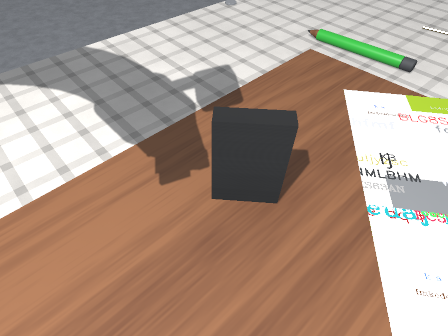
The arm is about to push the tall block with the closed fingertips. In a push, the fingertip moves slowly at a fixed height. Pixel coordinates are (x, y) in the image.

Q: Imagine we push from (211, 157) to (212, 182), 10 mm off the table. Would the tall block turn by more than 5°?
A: Yes.
